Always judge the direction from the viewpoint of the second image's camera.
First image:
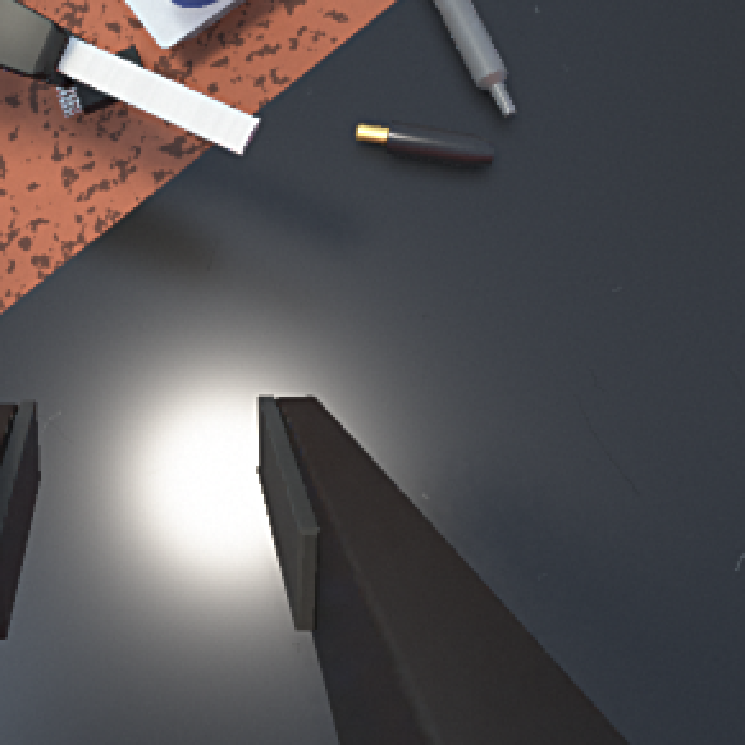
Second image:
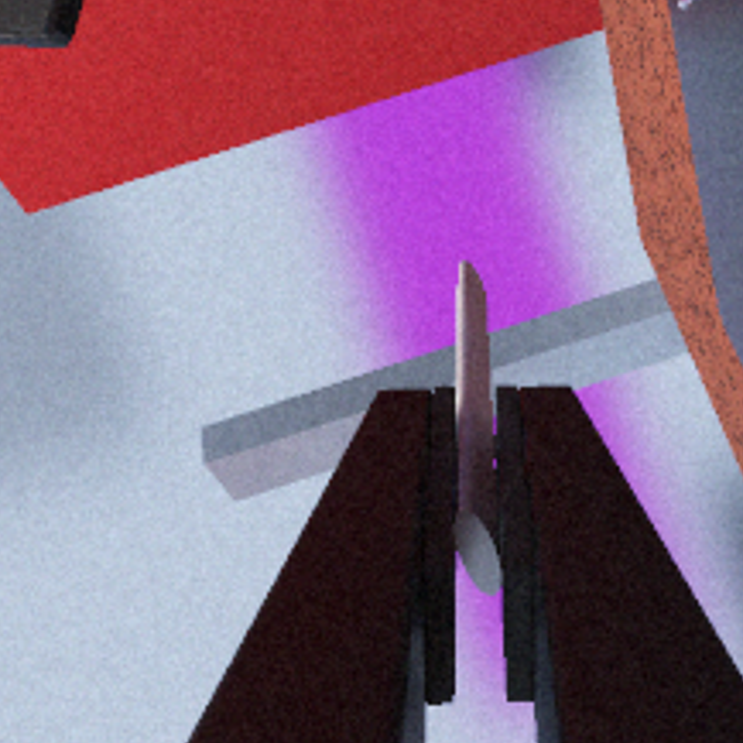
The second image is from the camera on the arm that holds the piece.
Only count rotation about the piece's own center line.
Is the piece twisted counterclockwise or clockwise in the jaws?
counterclockwise
